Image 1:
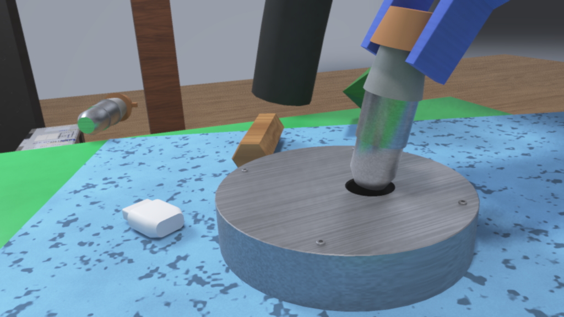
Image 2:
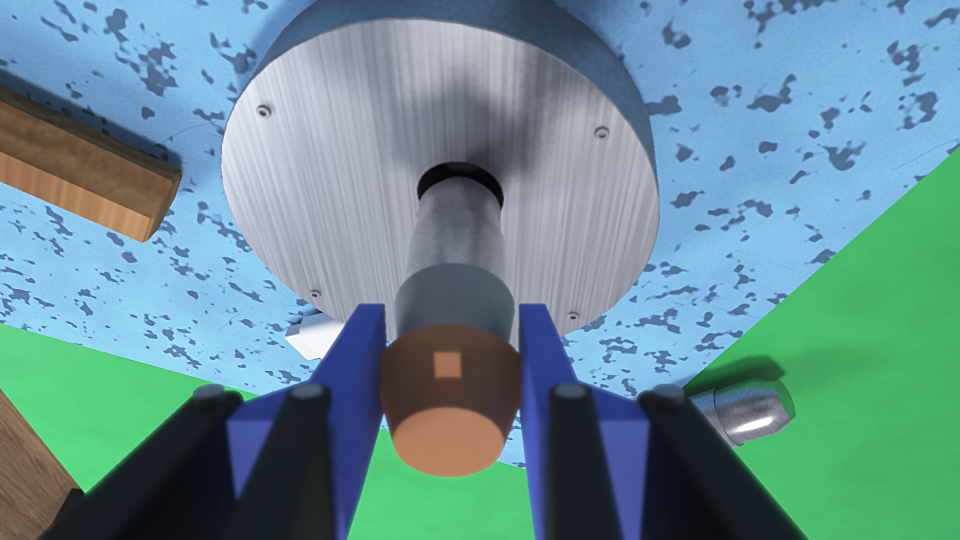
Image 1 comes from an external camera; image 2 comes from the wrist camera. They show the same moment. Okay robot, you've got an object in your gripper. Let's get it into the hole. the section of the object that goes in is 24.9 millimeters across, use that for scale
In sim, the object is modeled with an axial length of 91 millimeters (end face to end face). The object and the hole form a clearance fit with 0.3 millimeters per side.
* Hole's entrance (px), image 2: (460, 196)
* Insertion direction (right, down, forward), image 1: [0.04, 0.94, 0.34]
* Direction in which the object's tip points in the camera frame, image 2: [0.00, -0.61, 0.79]
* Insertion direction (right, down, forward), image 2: [0.11, -0.73, 0.67]
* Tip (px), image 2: (459, 200)
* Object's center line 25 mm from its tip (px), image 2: (457, 248)
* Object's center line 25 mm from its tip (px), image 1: (380, 140)
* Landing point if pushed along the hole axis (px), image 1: (369, 186)
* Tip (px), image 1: (369, 183)
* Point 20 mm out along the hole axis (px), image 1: (370, 151)
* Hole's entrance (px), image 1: (369, 186)
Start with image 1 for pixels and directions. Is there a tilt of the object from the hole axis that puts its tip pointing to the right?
No
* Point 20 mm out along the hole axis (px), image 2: (451, 241)
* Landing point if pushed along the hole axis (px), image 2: (460, 197)
